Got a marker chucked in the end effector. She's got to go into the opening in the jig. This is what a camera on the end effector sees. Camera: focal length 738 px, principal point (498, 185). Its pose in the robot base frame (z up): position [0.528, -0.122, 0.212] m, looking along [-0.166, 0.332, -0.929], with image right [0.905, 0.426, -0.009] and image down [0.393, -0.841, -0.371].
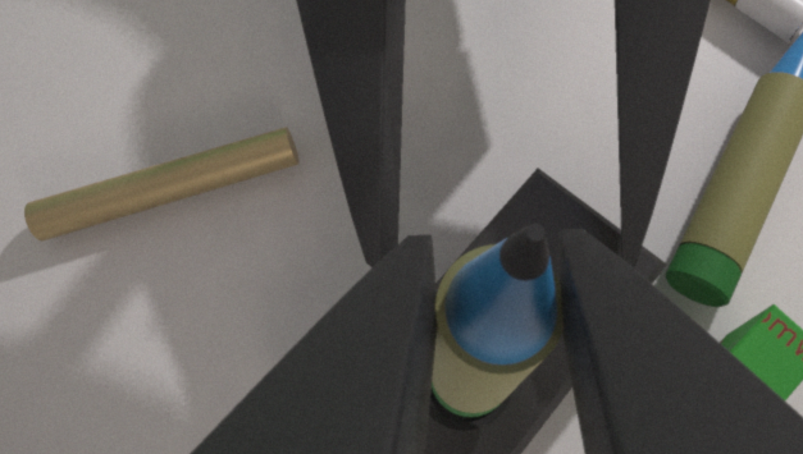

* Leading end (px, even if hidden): (470, 374)
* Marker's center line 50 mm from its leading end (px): (488, 335)

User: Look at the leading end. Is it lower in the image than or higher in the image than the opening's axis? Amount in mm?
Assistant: 0 mm
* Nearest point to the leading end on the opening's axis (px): (463, 374)

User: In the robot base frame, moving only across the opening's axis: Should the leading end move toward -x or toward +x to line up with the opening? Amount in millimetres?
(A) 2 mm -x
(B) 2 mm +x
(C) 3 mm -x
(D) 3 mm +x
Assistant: A

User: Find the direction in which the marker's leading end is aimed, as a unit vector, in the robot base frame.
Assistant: [-0.09, -0.05, -0.99]

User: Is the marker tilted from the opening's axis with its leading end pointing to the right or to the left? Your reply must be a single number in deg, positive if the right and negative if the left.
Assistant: -6

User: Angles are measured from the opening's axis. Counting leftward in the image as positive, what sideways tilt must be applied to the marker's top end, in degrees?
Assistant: 6°

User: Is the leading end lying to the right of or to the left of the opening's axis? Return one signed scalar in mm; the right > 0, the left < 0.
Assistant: 2

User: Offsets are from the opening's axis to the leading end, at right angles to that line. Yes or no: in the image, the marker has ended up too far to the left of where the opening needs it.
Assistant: No
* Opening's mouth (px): (465, 379)

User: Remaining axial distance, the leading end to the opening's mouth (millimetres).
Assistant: Hard to tell from nearly end-on: about 0 to 11 mm. A side view would help.

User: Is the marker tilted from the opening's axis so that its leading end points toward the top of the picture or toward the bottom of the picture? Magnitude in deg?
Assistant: 0 degrees

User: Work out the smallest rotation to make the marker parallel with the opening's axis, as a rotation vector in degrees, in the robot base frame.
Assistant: [3, -5, 0]
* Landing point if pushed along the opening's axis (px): (472, 379)
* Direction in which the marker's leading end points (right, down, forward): [-0.10, 0.37, 0.92]
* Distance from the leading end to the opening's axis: 2 mm
